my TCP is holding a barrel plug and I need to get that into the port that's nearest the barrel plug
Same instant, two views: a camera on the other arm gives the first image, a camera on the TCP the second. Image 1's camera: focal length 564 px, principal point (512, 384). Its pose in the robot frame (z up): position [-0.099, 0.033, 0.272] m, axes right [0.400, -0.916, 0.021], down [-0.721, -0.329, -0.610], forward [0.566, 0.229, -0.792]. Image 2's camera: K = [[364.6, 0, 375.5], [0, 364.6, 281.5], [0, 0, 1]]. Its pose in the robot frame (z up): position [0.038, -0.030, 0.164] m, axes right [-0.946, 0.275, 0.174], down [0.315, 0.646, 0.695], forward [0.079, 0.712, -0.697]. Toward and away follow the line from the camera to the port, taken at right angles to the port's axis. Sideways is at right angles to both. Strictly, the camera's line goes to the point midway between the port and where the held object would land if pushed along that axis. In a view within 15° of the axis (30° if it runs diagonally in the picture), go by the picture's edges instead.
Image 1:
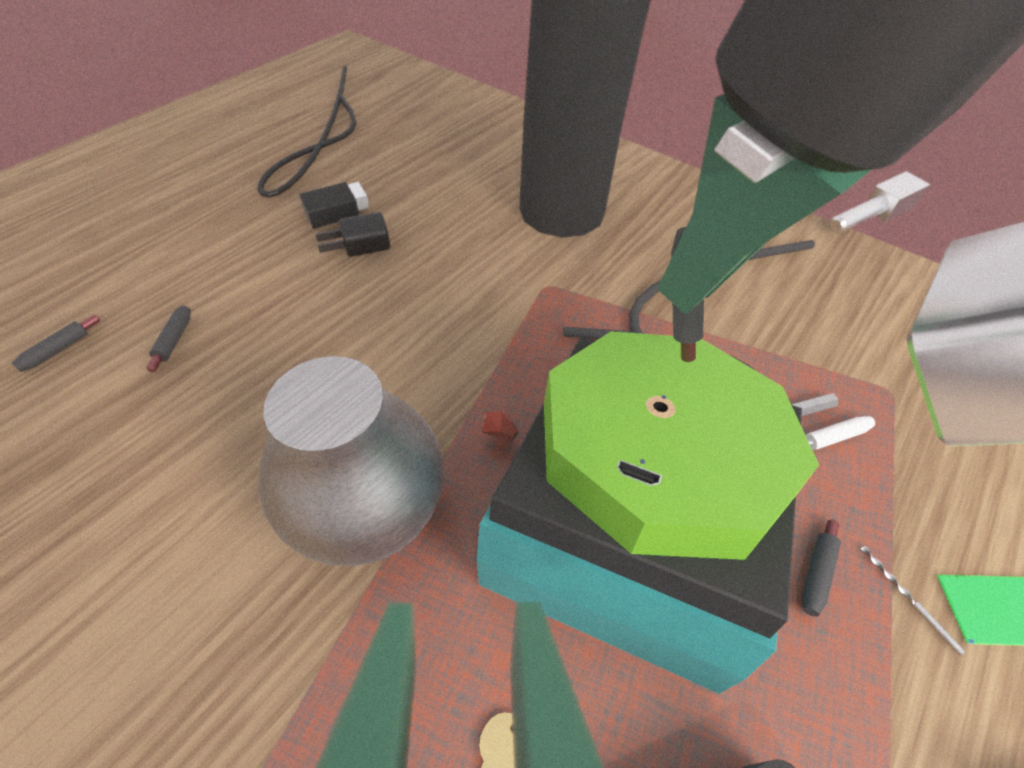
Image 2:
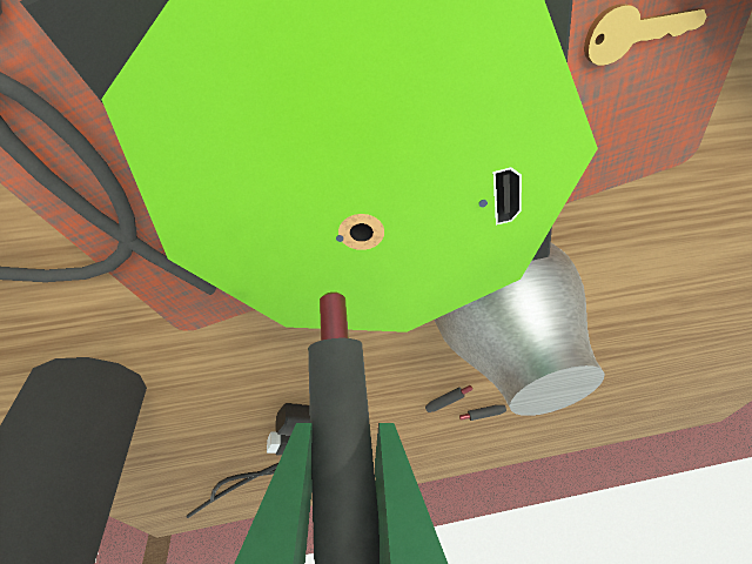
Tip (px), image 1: (688, 359)
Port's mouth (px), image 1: (660, 406)
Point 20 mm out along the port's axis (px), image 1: (674, 370)
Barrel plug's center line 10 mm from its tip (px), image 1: (688, 337)
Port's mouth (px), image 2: (361, 232)
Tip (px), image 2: (332, 295)
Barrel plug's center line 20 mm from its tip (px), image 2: (338, 393)
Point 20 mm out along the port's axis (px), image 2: (362, 291)
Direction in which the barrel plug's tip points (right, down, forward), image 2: [-0.11, -0.89, 0.44]
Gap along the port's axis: 23 mm
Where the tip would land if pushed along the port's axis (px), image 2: (336, 227)
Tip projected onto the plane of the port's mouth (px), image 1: (671, 400)
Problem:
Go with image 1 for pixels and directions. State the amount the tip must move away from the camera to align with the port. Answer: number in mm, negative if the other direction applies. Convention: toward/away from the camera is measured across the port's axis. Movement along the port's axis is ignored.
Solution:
-6
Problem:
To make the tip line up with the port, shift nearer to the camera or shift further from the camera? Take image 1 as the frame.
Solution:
Nearer
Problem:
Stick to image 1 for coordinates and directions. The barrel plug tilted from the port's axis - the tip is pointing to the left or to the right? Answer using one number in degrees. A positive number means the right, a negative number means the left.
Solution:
17
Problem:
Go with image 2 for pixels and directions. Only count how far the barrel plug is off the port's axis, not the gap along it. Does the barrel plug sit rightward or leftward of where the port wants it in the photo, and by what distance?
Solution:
Leftward, 6 mm
